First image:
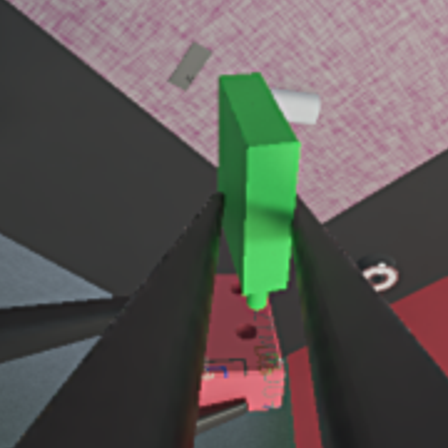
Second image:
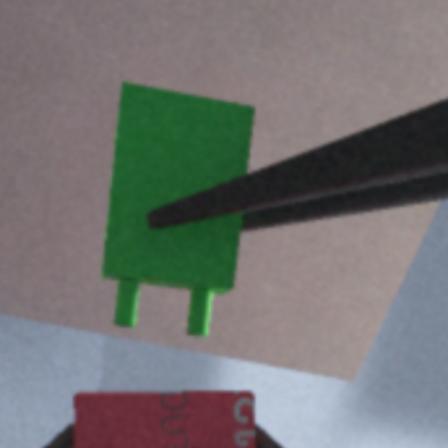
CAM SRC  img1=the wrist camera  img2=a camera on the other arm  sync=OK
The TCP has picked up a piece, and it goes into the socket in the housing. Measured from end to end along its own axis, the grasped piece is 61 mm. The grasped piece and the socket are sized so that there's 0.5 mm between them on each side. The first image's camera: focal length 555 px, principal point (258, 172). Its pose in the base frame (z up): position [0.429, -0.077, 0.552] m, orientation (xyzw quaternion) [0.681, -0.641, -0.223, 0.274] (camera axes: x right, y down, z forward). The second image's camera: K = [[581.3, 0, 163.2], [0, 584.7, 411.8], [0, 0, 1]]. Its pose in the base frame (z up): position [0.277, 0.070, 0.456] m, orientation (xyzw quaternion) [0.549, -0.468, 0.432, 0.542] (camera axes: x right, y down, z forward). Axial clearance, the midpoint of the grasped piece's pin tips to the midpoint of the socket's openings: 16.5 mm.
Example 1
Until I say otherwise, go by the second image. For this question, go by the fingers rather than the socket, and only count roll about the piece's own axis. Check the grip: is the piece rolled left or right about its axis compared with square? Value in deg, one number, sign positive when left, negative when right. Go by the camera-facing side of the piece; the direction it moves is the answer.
-14
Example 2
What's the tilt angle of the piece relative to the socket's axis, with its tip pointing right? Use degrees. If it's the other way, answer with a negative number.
-7
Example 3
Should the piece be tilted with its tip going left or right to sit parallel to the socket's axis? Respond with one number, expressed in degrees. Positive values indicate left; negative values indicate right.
-7
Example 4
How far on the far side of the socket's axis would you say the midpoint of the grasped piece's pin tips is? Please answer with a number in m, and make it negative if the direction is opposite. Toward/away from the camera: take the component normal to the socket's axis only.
+0.0004
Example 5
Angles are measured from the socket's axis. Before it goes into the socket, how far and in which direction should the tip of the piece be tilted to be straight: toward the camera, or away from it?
2° toward the camera
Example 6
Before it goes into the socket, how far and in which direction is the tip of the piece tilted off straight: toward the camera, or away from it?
2° away from the camera
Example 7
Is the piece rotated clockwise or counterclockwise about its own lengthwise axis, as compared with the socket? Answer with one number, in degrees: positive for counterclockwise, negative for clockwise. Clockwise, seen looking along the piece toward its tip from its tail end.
+7
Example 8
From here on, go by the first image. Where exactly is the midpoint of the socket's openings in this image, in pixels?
(242, 308)
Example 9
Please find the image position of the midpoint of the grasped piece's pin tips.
(248, 277)
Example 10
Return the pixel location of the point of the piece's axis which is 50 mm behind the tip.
(253, 141)
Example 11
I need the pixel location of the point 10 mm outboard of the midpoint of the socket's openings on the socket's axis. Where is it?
(244, 285)
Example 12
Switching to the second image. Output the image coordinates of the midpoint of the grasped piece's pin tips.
(160, 331)
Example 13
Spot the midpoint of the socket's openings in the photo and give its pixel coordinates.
(147, 392)
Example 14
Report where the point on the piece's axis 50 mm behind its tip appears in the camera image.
(181, 144)
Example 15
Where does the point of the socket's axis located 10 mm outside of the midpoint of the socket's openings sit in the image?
(147, 355)
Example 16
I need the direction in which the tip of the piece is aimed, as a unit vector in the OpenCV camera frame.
[-0.11, 0.99, 0.07]
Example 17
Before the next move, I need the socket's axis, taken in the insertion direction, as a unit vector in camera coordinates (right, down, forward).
[0.01, 1.00, 0.02]
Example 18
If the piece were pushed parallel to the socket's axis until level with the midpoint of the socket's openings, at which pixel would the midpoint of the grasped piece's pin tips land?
(161, 391)
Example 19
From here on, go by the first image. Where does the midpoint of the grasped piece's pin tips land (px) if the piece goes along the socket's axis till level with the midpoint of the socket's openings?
(245, 317)
